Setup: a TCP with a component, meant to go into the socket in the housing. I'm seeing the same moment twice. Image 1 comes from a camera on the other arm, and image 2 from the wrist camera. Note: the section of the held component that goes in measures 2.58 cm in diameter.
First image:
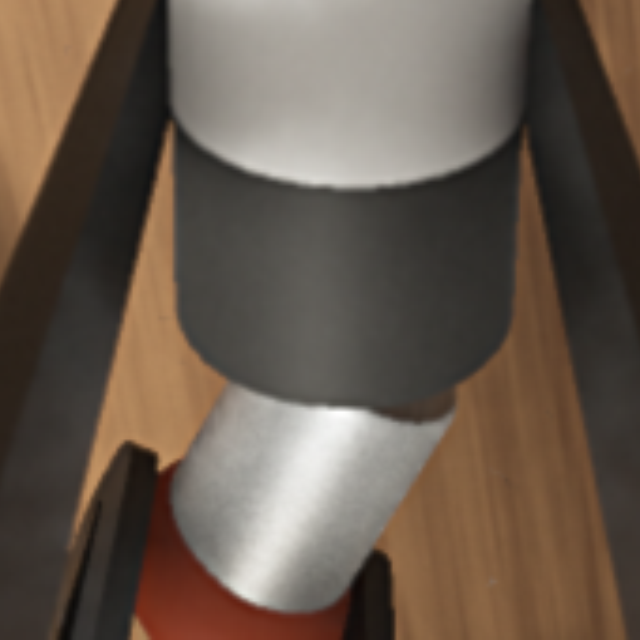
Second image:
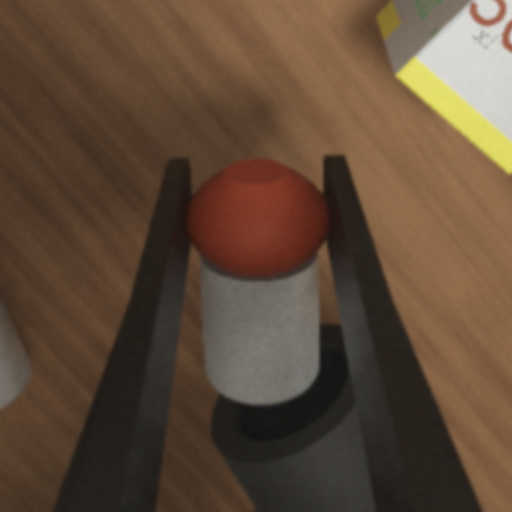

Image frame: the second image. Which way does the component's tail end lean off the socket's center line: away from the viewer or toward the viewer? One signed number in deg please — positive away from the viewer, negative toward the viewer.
-9
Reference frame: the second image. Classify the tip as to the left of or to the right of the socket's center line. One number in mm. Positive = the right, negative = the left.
-3
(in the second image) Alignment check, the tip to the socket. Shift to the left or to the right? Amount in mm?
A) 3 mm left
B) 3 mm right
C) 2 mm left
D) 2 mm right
B
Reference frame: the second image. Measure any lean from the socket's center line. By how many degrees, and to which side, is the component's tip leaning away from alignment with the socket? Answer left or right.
25 degrees, left
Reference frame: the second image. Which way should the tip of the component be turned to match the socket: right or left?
Right
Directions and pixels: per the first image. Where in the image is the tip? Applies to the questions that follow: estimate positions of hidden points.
x=370, y=345
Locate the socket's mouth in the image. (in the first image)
x=344, y=293
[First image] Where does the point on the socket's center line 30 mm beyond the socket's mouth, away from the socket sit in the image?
x=340, y=498
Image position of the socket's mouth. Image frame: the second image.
x=289, y=387
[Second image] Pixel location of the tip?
x=261, y=367
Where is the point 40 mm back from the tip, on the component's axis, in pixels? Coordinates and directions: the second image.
x=257, y=205
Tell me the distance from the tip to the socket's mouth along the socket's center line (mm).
7 mm
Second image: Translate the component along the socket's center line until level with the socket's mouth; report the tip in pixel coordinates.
x=276, y=392
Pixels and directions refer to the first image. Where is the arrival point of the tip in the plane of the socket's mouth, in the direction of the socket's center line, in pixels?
x=371, y=293
